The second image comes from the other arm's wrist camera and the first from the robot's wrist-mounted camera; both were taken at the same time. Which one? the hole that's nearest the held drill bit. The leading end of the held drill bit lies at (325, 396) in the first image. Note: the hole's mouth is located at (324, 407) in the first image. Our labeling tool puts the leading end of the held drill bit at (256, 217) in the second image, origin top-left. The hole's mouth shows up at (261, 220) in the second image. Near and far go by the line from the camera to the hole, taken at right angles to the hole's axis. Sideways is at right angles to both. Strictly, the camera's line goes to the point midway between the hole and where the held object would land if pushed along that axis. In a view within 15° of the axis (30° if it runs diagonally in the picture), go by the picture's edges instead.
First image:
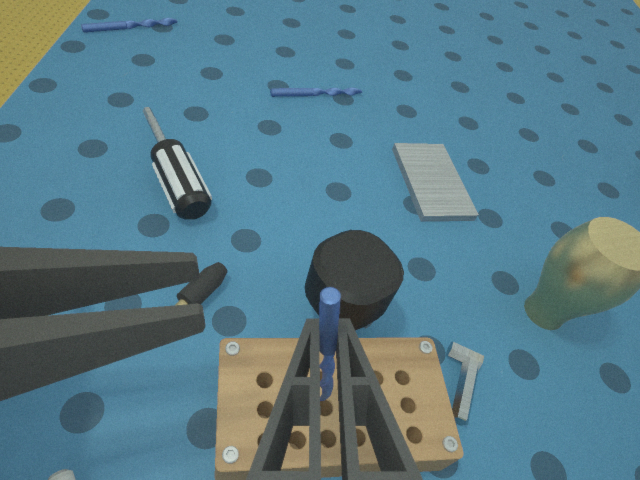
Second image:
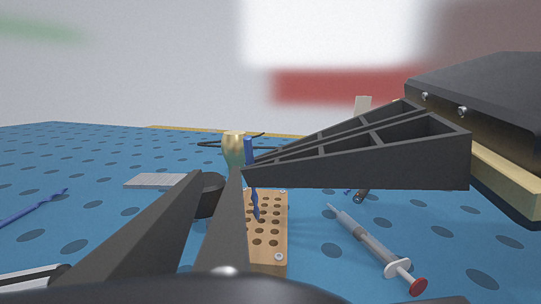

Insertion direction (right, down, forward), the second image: [-0.02, 0.95, 0.30]
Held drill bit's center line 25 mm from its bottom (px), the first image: (326, 368)
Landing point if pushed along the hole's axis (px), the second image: (256, 220)
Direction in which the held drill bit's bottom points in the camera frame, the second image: [0.06, 0.89, 0.45]
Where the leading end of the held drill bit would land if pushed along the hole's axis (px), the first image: (324, 398)

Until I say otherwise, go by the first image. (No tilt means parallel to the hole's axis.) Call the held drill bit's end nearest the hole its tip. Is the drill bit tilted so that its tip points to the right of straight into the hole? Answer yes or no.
yes
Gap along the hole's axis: 2.3 mm
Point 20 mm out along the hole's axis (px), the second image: (261, 199)

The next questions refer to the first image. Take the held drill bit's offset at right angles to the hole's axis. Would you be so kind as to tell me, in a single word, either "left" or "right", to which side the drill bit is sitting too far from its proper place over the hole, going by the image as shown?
left
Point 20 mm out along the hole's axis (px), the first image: (334, 389)

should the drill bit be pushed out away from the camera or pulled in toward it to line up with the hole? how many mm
pulled in toward the camera, 3.2 mm
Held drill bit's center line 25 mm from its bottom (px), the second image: (253, 194)

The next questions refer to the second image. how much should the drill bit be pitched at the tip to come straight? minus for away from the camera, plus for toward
+9°

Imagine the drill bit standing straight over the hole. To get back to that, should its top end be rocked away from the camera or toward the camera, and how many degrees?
Away from the camera, 9 degrees.
